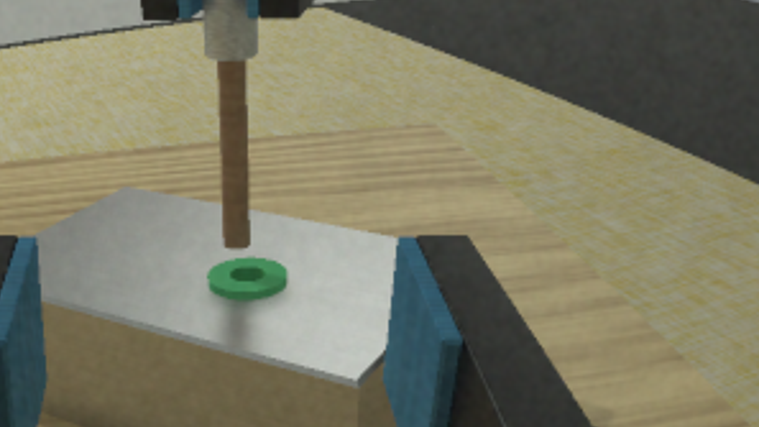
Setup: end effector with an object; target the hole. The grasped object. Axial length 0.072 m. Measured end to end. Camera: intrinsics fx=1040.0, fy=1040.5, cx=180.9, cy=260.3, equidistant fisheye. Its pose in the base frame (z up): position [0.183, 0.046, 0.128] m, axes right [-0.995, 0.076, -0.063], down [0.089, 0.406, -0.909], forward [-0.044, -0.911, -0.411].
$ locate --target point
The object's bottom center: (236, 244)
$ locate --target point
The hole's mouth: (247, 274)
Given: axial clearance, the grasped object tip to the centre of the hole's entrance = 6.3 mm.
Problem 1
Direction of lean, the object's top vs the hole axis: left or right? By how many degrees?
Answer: Right, 1°
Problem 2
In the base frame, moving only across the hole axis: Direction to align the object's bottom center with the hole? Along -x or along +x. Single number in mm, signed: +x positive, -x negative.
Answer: -1.8
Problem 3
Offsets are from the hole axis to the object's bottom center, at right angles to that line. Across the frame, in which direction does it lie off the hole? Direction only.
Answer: left
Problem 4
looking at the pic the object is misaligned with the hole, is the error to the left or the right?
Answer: to the left
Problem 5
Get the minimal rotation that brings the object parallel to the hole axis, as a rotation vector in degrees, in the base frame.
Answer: [0, 1, 0]
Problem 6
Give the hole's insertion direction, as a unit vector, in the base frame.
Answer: [0.00, 0.00, -1.00]
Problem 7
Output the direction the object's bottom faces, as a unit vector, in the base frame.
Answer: [0.02, -0.01, -1.00]
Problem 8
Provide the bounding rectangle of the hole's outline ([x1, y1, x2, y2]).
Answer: [229, 266, 265, 281]
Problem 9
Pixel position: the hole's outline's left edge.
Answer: (229, 274)
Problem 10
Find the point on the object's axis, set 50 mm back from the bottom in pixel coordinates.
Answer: (230, 11)
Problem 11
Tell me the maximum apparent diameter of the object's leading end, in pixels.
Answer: 27 px
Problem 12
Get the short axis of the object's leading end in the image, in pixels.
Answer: 11 px
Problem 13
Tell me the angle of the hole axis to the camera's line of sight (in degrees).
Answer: 65°
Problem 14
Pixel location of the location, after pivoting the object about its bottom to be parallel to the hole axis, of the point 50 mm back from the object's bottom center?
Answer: (225, 11)
